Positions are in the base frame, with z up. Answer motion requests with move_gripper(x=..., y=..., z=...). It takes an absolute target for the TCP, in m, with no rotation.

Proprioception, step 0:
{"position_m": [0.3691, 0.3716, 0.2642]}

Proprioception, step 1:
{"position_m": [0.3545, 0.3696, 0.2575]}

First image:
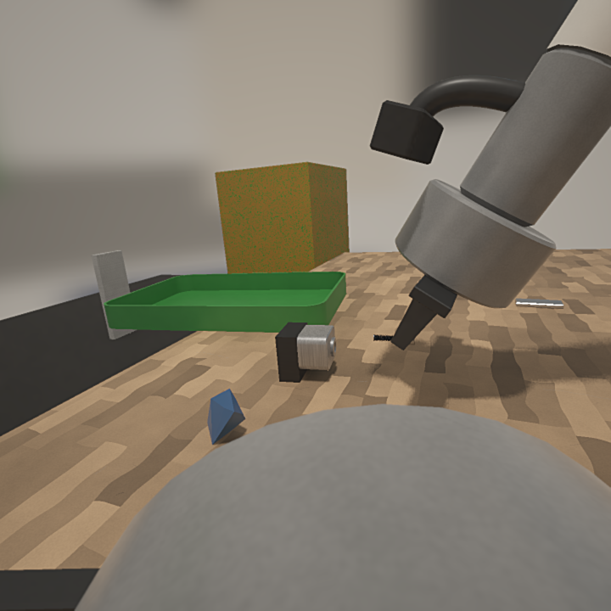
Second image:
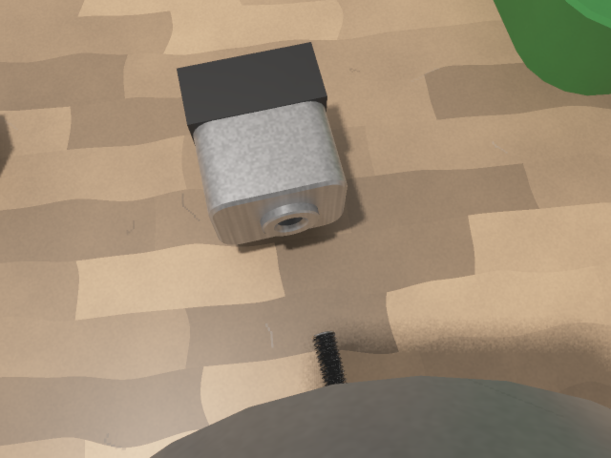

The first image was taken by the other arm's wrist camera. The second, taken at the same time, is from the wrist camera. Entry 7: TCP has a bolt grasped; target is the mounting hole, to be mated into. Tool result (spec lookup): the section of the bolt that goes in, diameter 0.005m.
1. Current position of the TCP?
[0.3545, 0.3696, 0.2575]

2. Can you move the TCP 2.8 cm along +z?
move_gripper(x=0.3545, y=0.3696, z=0.2855)

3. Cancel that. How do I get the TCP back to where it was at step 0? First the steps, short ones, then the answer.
Now at [0.3545, 0.3696, 0.2575]
Move by [0.0146, 0.0020, 0.0067]
x: 0.3545 + 0.0146 = 0.3691
y: 0.3696 + 0.0020 = 0.3716
z: 0.2575 + 0.0067 = 0.2642
Final answer: move_gripper(x=0.3691, y=0.3716, z=0.2642)
